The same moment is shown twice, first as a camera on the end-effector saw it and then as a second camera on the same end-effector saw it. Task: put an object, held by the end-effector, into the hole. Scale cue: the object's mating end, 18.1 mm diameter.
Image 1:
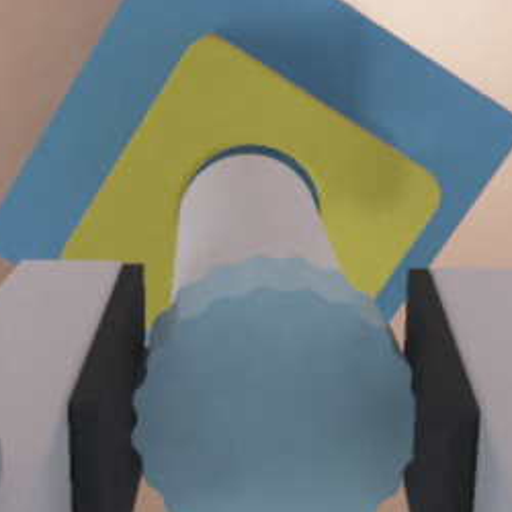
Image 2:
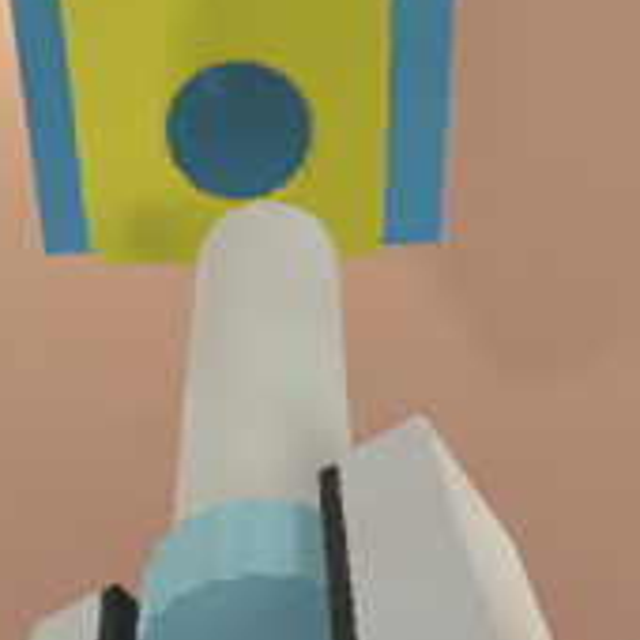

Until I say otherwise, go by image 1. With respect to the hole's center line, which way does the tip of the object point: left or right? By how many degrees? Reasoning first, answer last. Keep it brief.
Tip at (247, 220)
50 mm back along its center line: (263, 336)
If it were straight, that would be at (245, 351)
The difference has a component of 18.6 px right
At about 10.51 px/mm, that's 18.6 / 10.51 = 1.8 mm
Its rear end leans asin(1.8 / 50) = 2° that way, so its tip points left
Answer: 2° left
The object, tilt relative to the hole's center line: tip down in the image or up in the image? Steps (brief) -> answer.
Tip at (247, 220)
50 mm back along its center line: (263, 336)
If it were straight, that would be at (245, 351)
The difference has a component of 15.2 px up in the image
At about 9.9 px/mm, that's 15.2 / 9.9 = 1.5 mm
Its rear end leans asin(1.5 / 50) = 2° that way, so its tip points down in the image
Answer: down
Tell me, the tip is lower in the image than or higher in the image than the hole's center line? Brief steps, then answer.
Tip at (247, 220), hole at (251, 214)
Gap along the axis ≈ 30.2 mm
Pushed straight in, it lands at (248, 171)
Its miss has a component of 42.4 px up in the image
Scale that way ≈ 6.28 px/mm
Offset = 42.4 / 6.28 = 6.8 mm
Answer: higher
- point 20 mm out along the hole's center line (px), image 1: (251, 248)
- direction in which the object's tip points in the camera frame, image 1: [-0.03, -0.26, 0.96]
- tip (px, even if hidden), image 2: (267, 261)
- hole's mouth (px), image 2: (238, 137)
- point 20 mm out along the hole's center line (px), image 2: (236, 192)
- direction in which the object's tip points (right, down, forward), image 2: [0.03, -0.63, 0.78]
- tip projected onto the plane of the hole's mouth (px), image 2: (266, 171)
